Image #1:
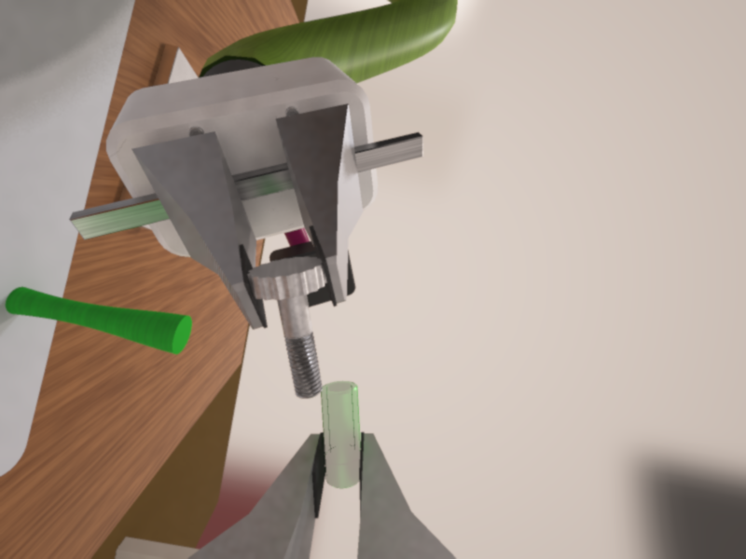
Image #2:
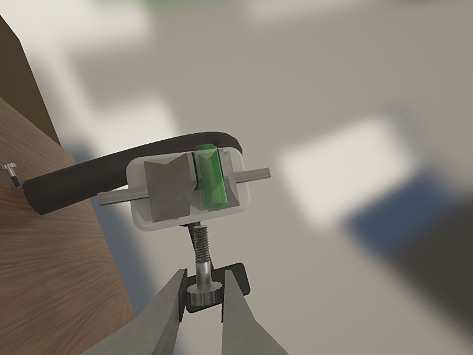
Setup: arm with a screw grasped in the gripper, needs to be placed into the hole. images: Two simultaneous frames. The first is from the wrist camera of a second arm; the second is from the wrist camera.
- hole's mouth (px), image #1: (339, 386)
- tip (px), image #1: (309, 391)
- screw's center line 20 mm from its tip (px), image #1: (297, 327)
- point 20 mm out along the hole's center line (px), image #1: (335, 327)
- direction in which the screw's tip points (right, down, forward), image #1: [0.11, 0.95, 0.29]
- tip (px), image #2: (200, 226)
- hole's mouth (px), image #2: (215, 206)
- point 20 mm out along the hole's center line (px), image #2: (222, 247)
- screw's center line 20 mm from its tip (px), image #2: (202, 264)
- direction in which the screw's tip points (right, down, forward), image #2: [-0.09, -0.99, 0.14]
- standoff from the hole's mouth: 6 mm
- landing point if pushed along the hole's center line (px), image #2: (198, 216)
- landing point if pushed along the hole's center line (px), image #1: (310, 410)
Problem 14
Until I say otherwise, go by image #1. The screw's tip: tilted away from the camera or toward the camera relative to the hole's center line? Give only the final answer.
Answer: away
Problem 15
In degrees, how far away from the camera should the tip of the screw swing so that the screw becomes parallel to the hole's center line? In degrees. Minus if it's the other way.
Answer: -12
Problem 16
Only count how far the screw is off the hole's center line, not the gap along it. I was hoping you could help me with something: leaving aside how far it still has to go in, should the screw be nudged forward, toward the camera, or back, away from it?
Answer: back
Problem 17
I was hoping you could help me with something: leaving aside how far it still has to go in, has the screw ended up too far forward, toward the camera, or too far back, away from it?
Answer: forward
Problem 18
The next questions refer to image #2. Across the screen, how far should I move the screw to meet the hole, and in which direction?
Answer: 9 mm to the right
